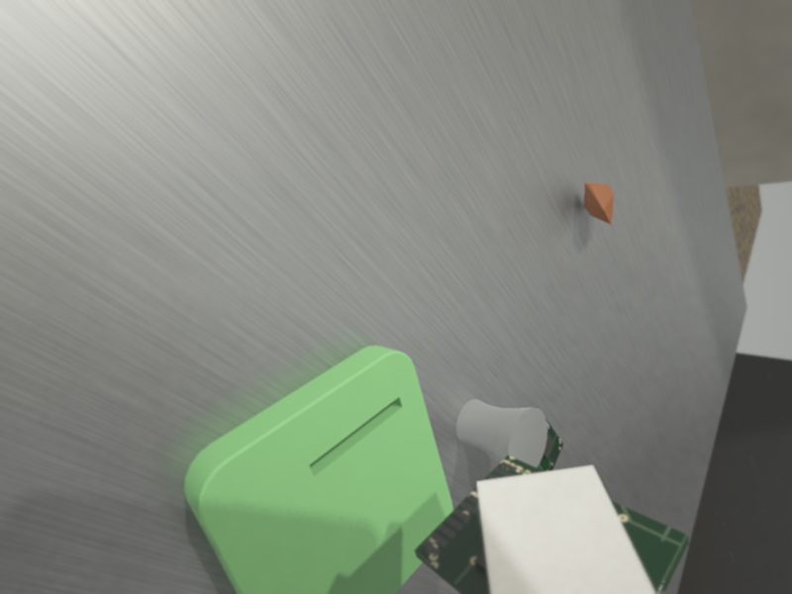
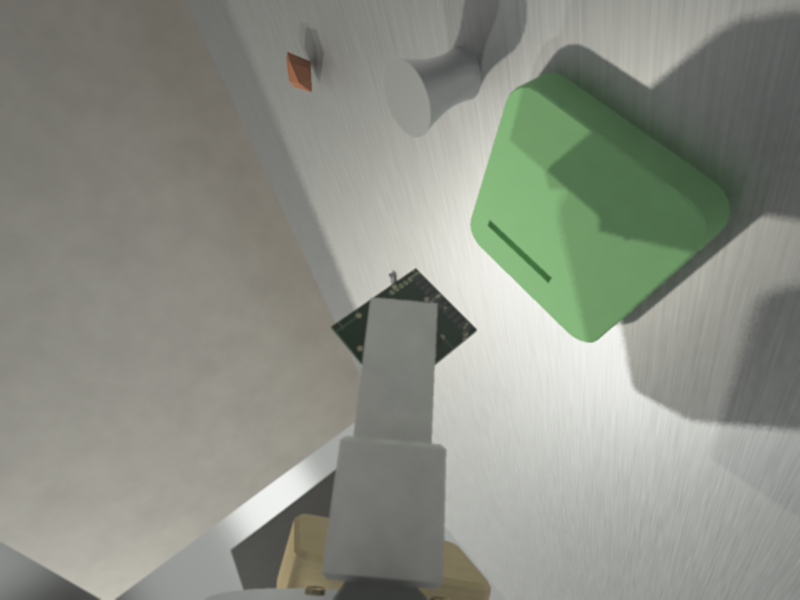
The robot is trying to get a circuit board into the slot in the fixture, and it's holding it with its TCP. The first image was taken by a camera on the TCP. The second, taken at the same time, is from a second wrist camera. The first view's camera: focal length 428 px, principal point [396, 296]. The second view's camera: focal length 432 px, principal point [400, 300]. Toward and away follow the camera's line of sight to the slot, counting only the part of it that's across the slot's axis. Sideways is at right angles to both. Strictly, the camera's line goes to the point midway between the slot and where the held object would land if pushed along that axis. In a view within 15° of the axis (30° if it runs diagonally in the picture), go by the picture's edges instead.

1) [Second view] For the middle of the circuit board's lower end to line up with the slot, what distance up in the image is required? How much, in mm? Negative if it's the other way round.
-0.3
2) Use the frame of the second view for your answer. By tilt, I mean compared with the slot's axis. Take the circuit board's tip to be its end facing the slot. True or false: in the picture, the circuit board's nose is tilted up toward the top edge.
True
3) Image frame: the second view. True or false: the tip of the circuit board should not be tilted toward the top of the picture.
True
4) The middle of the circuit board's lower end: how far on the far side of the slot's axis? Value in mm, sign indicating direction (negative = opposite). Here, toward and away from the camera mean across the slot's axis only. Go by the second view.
-2.5
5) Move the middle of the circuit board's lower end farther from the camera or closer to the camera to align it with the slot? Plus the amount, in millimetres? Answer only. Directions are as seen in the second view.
2.5 mm farther
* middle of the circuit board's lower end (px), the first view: [465, 500]
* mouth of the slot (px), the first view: [359, 433]
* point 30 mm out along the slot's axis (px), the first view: [455, 484]
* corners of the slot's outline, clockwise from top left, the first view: [309, 465], [399, 396], [402, 407], [313, 476]
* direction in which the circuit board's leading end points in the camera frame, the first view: [-0.63, -0.08, 0.77]
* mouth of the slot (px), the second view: [518, 250]
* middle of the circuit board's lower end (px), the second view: [445, 298]
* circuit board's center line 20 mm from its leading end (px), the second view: [393, 337]
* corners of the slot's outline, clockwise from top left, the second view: [489, 219], [552, 277], [548, 283], [487, 225]
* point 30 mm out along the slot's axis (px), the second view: [448, 298]
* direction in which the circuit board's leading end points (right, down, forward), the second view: [0.76, -0.55, 0.34]
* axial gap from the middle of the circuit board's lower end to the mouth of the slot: 32.1 mm
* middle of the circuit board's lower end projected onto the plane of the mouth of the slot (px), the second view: [521, 247]
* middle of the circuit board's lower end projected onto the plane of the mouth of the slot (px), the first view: [361, 443]
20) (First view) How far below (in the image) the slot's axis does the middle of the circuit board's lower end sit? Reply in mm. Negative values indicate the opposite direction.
1.8
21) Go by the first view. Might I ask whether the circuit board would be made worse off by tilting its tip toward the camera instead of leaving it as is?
No
